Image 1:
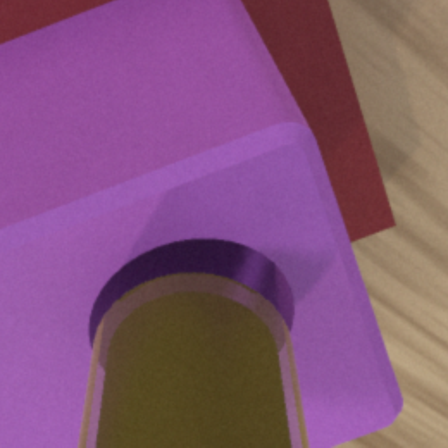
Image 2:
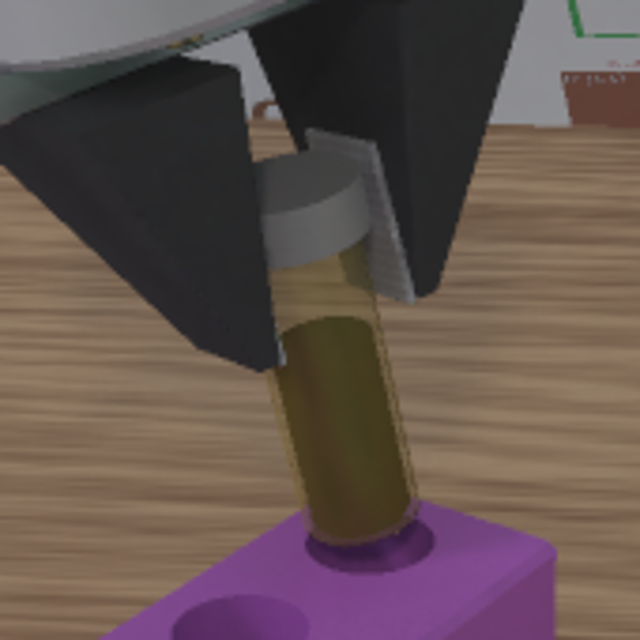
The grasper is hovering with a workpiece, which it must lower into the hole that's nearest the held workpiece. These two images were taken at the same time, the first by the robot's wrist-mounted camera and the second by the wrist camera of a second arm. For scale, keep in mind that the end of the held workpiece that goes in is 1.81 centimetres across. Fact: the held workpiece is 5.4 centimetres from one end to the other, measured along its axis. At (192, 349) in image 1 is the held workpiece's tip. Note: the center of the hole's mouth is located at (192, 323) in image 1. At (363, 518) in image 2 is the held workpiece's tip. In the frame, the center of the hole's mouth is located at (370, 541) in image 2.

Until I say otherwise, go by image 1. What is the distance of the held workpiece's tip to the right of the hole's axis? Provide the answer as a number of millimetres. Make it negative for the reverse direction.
-0.5

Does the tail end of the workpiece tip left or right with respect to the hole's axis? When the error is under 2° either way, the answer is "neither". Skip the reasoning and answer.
left

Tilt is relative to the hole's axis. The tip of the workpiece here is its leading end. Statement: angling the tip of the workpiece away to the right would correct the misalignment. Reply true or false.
false

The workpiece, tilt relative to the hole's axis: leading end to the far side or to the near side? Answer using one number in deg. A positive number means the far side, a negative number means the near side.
5

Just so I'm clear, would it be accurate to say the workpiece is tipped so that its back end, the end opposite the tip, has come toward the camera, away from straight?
Yes

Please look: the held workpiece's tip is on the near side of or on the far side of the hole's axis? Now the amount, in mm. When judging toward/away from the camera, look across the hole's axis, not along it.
near side, 0.8 mm

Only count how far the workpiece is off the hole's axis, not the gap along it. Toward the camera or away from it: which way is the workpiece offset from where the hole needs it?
Toward
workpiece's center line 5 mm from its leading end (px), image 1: (193, 389)
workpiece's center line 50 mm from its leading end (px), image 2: (290, 210)
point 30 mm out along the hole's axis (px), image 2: (361, 361)
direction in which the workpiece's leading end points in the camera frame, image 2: [0.16, 0.79, 0.59]
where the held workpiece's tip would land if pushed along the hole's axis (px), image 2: (364, 541)
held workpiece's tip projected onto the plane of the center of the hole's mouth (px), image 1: (186, 318)
